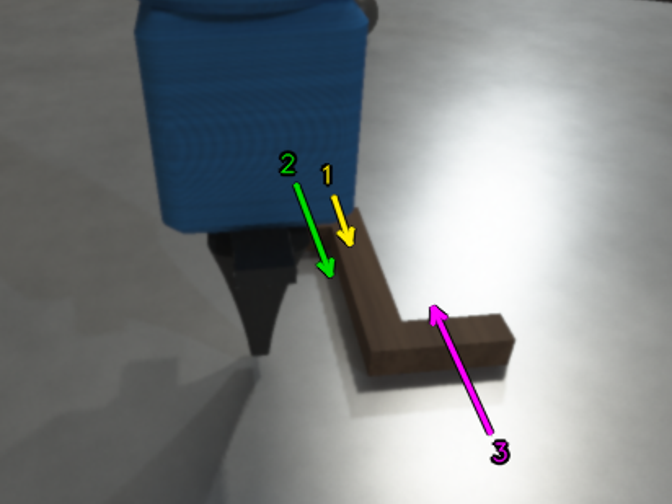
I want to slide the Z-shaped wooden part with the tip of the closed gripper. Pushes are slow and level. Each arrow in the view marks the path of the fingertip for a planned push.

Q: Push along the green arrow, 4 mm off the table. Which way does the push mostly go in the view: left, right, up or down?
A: down

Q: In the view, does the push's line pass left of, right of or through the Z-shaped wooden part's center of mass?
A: Left of it

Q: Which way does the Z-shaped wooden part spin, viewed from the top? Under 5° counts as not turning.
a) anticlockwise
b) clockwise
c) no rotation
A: a
